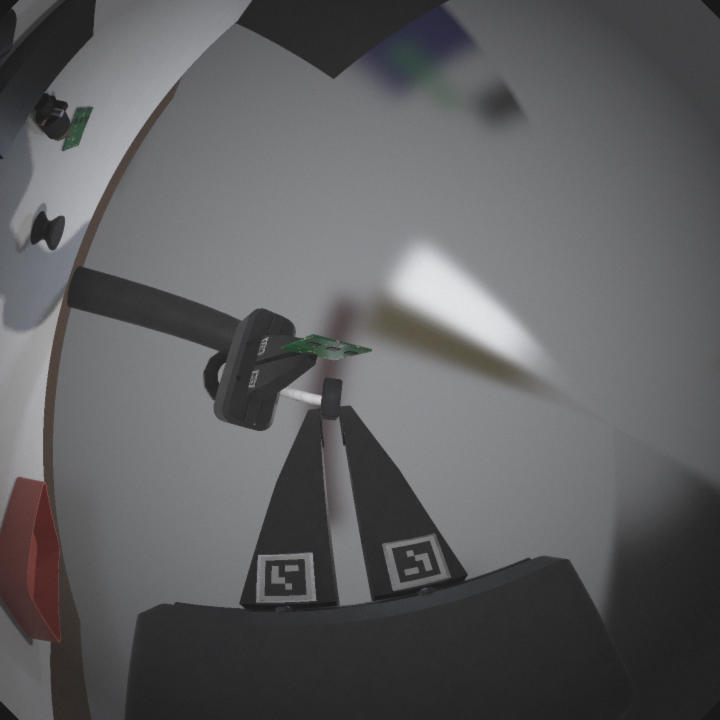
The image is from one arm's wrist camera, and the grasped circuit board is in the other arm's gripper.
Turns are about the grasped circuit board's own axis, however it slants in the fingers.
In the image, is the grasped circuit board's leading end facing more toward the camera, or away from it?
Toward
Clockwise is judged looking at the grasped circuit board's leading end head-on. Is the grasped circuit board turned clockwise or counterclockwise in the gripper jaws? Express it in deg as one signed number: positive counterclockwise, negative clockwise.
9.0
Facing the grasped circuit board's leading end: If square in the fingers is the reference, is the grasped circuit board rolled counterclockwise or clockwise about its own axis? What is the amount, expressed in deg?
9.0 deg counterclockwise
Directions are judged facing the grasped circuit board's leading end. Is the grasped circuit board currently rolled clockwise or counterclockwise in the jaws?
Counterclockwise
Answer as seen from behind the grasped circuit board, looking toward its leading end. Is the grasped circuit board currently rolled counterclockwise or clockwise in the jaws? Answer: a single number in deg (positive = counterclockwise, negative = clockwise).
-9.0
